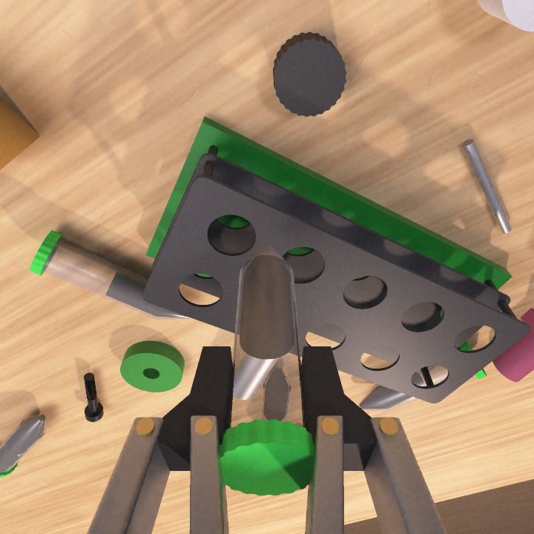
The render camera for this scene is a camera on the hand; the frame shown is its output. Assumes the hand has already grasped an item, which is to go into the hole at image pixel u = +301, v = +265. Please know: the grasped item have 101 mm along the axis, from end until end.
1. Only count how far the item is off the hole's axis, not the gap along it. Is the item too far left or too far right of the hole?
left
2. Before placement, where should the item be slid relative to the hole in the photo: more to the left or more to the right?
It should be slid more to the right.
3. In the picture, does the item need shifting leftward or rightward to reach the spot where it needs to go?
It needs shifting rightward.
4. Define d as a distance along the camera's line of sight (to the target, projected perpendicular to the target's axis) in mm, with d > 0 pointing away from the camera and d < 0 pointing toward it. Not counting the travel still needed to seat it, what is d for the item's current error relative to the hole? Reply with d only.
-22.3
